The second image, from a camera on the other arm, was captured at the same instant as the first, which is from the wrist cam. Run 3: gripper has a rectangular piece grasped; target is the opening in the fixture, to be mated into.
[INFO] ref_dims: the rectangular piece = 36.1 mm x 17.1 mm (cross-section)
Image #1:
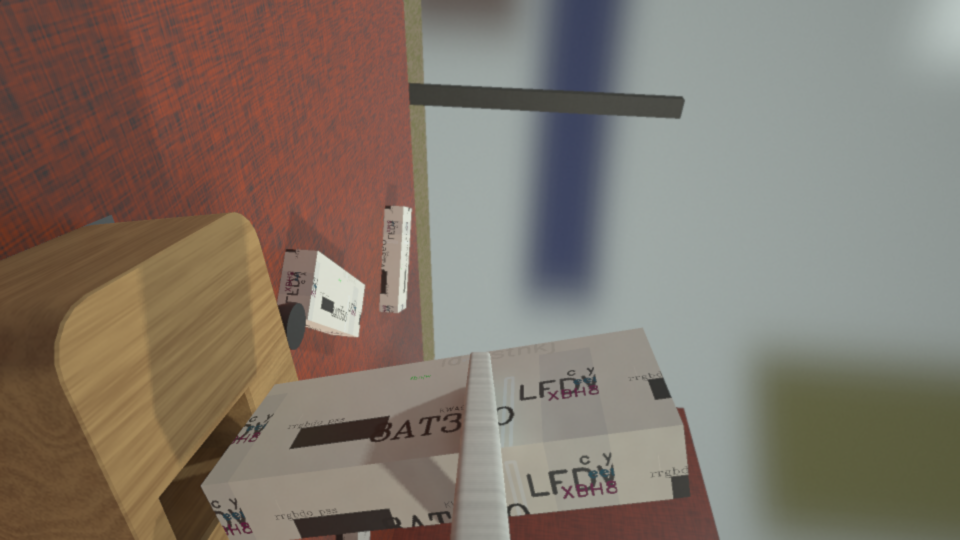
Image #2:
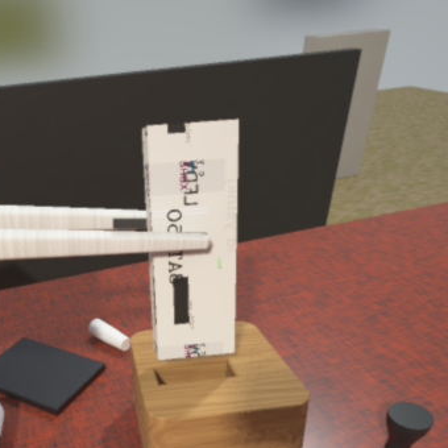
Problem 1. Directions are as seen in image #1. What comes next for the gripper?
Swing the rectangular piece's back end 5 deg toward the bottom of the picture and 4 deg further from the camera, pivoting on its leading end. Shift the rectangular piece 2.3 mm toward the bottom of the picture and 2.0 mm further from the camera. Then push it straight in.
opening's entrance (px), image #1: (222, 467)
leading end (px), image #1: (255, 456)
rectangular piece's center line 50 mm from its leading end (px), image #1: (455, 430)
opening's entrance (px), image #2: (194, 370)
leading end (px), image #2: (192, 350)
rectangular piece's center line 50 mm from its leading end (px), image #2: (190, 243)
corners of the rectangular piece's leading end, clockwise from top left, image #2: (153, 348), (224, 341), (234, 352), (158, 359)
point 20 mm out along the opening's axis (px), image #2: (194, 333)
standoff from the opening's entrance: 9.7 mm
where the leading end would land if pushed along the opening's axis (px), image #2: (192, 368)
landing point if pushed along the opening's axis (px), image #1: (218, 458)
